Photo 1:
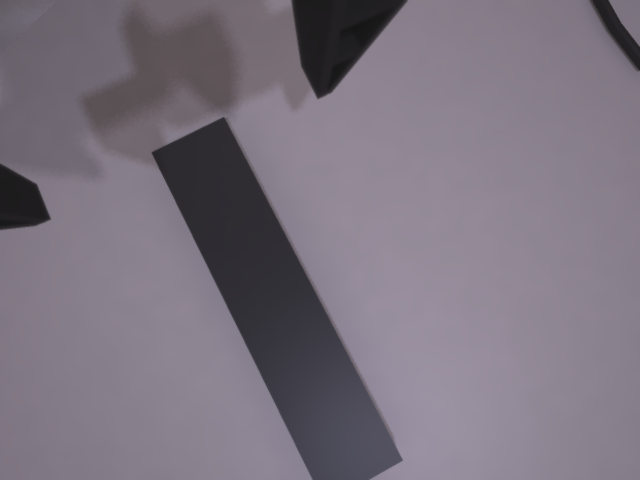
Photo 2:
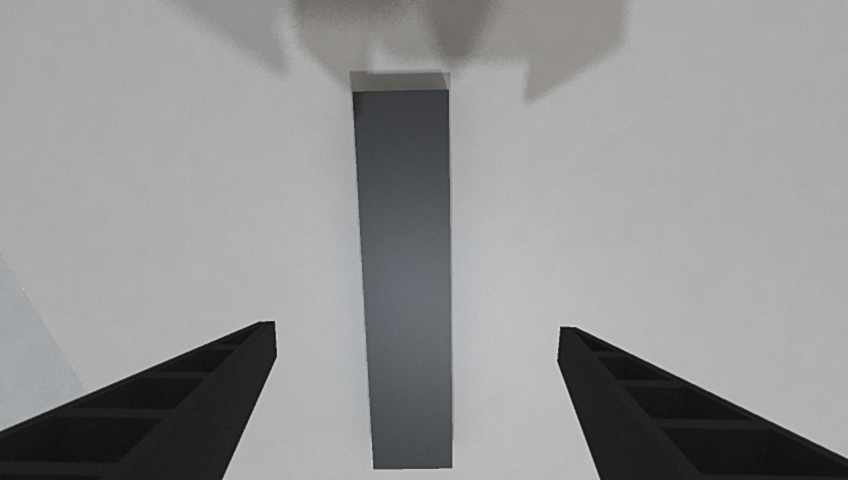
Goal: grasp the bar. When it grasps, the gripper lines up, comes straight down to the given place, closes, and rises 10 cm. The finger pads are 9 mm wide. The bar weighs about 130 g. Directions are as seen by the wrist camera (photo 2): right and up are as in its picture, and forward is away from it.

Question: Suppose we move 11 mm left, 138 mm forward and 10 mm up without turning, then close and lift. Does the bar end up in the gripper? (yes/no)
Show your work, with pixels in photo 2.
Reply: Open fingertips: [330, 267] and [467, 270]
Their height above the table: 5 mm
Way in: clear.
The fingers overlap it by 13 mm from their tips.
Width at the pads: 42 mm
Once gripped, the pads press on it head-on.
Weight: about 130 g
Center of mass: [408, 291], 10 mm horizontally from the middle of where it's gripped
The pads can hold that.
Answer: yes

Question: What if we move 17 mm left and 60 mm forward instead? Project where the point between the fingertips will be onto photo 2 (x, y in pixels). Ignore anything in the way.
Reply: [370, 309]

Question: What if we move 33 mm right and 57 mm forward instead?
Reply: [515, 310]

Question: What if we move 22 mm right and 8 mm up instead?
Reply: [507, 307]

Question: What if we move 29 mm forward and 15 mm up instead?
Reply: [418, 271]

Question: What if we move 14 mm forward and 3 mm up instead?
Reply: [418, 321]

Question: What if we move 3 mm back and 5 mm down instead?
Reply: [417, 366]

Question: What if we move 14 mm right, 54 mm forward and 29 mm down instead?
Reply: [459, 396]

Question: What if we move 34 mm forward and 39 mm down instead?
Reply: [418, 449]
